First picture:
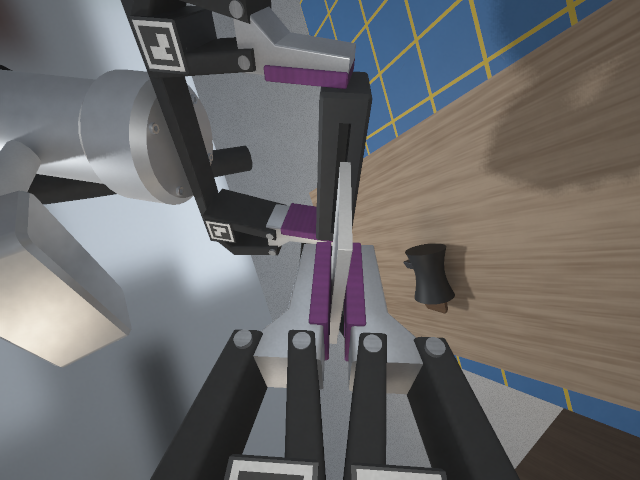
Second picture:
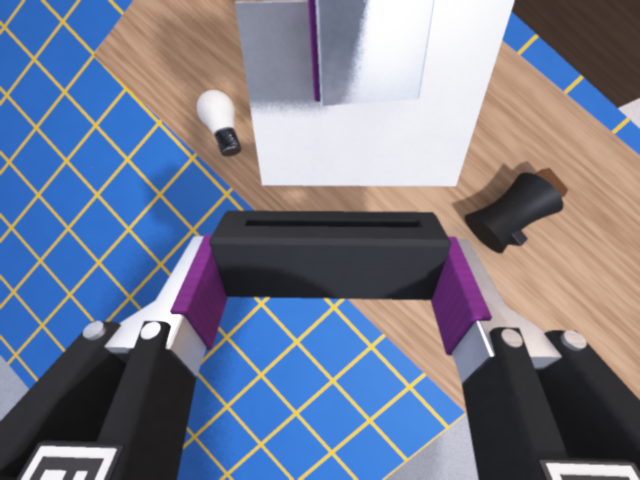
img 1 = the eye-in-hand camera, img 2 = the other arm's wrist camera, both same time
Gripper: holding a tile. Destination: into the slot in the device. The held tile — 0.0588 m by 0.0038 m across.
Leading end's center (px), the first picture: (339, 220)
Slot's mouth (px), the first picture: (339, 187)
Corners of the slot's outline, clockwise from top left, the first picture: (339, 123), (351, 123), (339, 233), (330, 232)
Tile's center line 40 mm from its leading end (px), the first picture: (337, 299)
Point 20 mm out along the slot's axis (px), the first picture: (338, 216)
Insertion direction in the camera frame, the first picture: [0.06, -0.72, 0.69]
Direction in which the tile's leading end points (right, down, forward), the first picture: [0.06, -0.72, 0.69]
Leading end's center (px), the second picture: (357, 183)
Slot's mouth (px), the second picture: (332, 222)
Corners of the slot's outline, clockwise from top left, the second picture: (247, 218), (419, 219), (422, 227), (244, 226)
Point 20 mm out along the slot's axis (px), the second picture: (333, 167)
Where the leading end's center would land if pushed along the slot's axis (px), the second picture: (354, 221)
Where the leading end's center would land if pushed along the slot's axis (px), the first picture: (339, 200)

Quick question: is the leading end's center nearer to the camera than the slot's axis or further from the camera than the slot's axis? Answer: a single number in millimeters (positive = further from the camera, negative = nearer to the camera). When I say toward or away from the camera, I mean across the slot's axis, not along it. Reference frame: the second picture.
+1.3

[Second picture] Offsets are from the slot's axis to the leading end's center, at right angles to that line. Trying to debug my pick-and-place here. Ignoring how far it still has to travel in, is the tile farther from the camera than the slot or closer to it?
Farther

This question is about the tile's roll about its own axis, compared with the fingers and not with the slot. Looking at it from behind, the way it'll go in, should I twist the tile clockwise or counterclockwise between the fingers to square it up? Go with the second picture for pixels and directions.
counterclockwise

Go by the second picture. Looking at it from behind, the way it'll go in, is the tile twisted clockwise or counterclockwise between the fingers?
clockwise

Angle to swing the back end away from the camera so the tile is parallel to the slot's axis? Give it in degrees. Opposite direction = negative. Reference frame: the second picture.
0

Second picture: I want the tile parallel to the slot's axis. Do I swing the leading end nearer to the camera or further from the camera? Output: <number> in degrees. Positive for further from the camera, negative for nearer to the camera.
0
